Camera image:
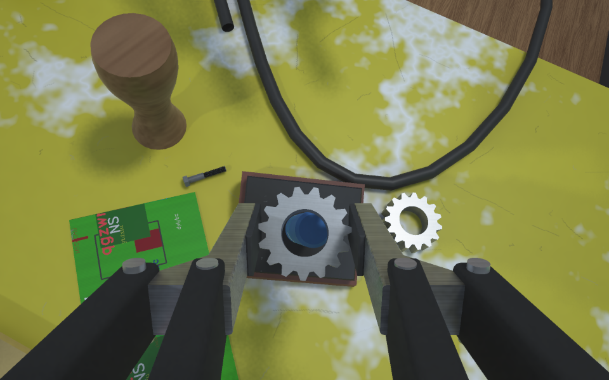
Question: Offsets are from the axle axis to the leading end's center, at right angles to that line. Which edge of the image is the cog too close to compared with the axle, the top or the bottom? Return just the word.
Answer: bottom
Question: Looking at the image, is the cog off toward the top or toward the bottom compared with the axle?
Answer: It's off toward the bottom of the image.
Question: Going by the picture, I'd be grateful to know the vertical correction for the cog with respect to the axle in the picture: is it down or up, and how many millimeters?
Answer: Up, 1.5 mm
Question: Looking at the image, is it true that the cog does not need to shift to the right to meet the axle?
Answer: No
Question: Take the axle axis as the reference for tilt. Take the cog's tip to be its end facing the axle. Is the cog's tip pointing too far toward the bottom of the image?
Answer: Yes
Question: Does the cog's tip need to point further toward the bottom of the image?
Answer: No
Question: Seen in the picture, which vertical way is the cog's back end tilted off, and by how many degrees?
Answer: Up, 4°
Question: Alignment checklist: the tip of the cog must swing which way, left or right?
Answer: left
